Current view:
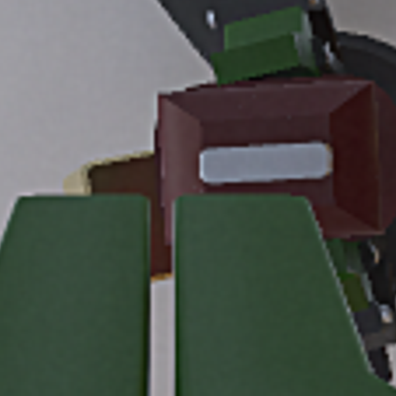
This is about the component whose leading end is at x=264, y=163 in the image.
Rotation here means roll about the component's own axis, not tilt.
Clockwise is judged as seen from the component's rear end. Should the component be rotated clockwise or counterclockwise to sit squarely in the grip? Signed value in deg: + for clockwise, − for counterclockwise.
10

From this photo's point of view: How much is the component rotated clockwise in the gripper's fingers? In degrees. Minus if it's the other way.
10

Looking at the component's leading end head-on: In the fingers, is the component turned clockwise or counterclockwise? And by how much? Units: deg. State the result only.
Clockwise, 10 degrees
